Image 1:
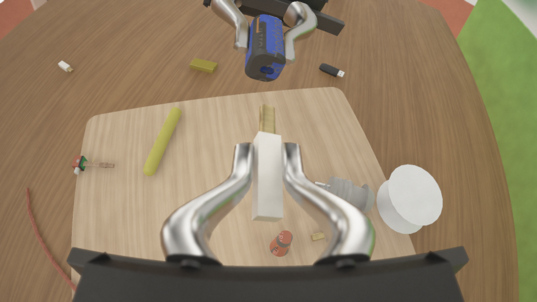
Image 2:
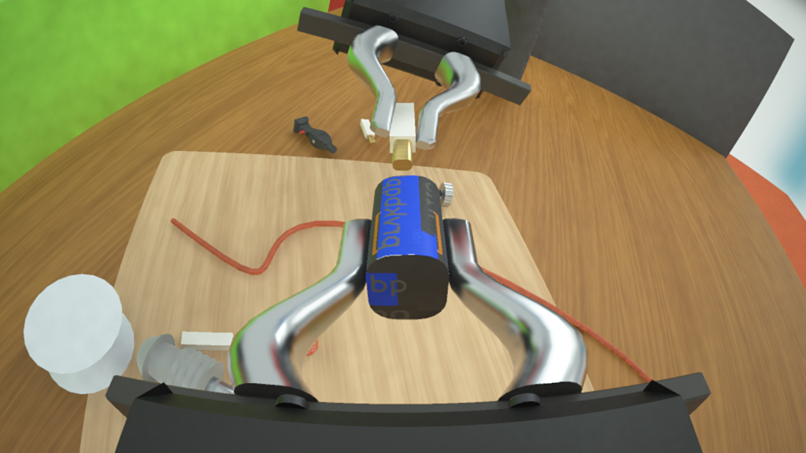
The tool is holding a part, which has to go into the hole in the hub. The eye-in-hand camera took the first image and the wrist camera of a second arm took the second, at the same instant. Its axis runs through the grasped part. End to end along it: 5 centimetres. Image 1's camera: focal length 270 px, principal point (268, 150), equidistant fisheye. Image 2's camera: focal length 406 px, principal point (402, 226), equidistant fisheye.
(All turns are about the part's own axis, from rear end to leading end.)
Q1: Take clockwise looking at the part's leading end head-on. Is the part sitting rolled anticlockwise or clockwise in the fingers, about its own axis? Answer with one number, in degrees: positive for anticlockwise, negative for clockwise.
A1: 20
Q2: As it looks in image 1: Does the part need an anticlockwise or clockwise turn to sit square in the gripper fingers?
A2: Anticlockwise
